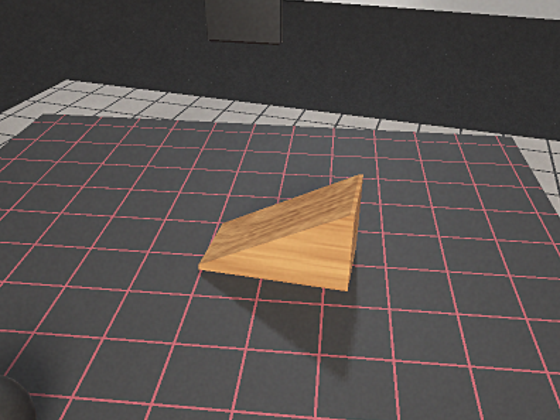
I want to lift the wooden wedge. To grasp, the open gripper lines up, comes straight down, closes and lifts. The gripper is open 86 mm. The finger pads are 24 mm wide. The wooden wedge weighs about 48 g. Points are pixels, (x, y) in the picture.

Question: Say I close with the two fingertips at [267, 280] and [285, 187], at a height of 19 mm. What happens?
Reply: It's held firmly, and lifts cleanly.
